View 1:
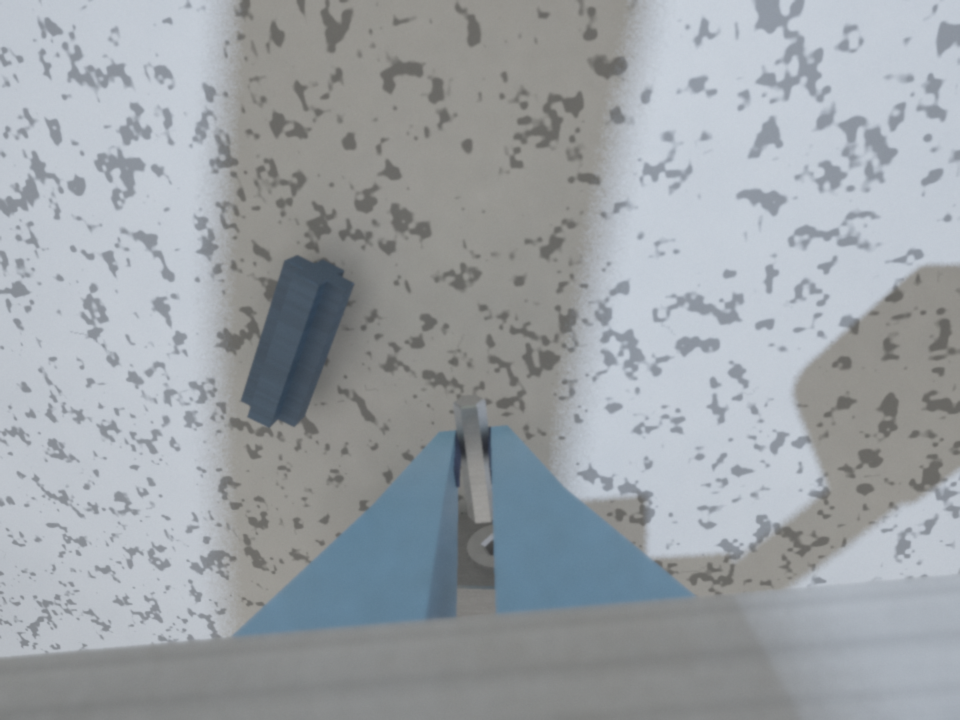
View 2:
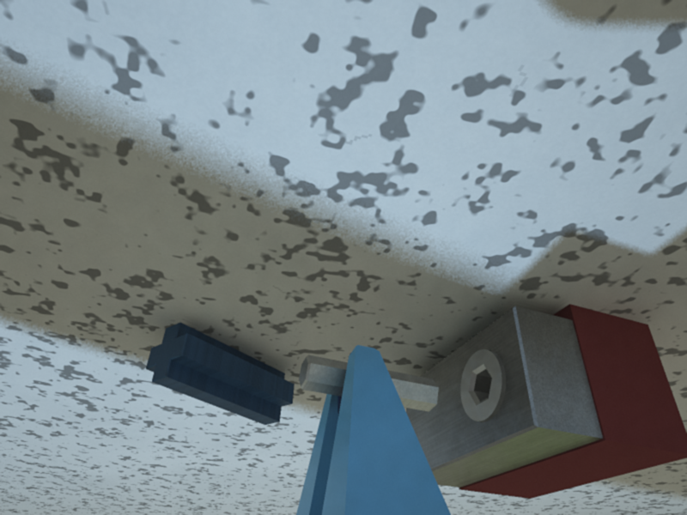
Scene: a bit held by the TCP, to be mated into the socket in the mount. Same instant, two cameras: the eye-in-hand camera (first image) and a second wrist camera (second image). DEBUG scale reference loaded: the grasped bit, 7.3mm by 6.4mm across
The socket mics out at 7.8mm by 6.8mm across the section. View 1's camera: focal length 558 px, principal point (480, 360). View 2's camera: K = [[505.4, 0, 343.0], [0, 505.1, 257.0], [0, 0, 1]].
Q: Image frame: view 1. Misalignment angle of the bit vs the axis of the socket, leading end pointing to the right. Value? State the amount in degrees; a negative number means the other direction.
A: 0
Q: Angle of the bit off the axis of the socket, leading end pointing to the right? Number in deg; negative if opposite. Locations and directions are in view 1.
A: 0
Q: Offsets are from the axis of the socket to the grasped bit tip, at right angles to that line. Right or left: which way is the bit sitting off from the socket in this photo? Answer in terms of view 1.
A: left
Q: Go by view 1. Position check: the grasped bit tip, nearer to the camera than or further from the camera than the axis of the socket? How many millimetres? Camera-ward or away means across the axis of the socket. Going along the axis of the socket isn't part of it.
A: nearer, 3.2 mm
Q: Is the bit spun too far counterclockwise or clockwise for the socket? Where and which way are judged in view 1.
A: Counterclockwise
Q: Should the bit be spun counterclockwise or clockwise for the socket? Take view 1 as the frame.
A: Clockwise
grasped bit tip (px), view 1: (483, 515)
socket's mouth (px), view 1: (499, 544)
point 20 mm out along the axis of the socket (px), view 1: (491, 477)
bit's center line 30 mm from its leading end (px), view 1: (469, 404)
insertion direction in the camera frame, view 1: [0.10, 0.93, 0.36]
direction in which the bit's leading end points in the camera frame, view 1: [0.10, 0.93, 0.36]
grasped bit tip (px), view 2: (432, 395)
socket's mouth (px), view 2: (479, 384)
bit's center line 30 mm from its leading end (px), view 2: (308, 372)
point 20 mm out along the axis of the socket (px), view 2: (404, 369)
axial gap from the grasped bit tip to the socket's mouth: 11.6 mm
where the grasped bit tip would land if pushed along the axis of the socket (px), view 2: (475, 403)
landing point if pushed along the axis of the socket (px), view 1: (487, 554)
